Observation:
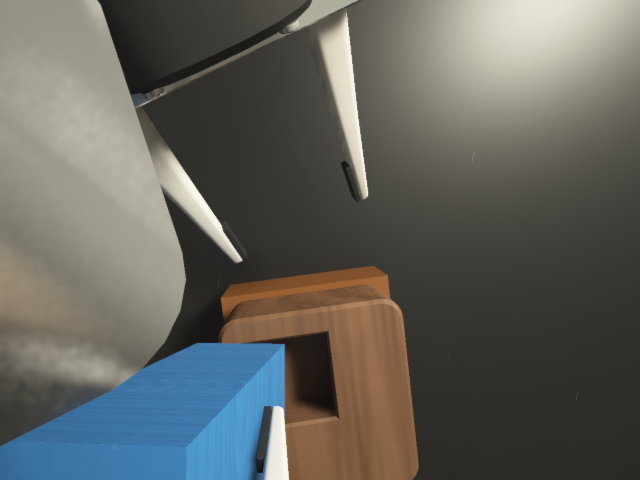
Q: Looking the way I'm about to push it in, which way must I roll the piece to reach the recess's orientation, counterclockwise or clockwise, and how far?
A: Counterclockwise, 7°.
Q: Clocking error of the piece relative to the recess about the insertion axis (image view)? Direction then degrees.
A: CW 7 deg
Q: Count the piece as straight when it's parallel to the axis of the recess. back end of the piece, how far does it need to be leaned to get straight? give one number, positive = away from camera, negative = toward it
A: +7°
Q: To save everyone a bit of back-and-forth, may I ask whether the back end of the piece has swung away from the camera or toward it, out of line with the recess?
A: Toward
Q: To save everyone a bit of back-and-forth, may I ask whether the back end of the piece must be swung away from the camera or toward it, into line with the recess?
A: Away
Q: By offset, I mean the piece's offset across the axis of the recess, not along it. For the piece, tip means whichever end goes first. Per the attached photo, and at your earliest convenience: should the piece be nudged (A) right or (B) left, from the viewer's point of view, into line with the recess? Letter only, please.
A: A
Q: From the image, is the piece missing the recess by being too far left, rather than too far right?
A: Yes
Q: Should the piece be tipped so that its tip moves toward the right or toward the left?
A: Its tip should move toward the left.
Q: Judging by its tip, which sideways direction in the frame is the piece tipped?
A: Right
